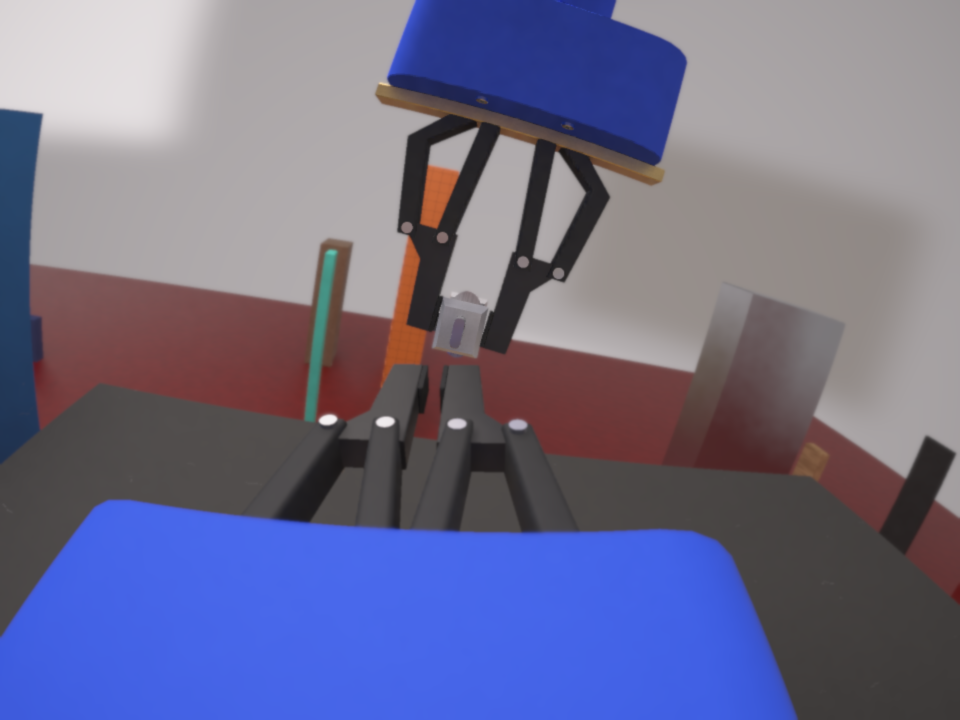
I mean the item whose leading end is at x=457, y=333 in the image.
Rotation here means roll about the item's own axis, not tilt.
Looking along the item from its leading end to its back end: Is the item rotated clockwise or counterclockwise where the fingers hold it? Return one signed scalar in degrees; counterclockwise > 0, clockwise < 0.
+4
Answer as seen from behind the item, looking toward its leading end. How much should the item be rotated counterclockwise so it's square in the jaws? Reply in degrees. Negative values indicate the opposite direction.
+4
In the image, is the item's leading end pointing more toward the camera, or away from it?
Toward
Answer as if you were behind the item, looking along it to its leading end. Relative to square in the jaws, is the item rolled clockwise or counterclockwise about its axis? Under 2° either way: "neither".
Clockwise
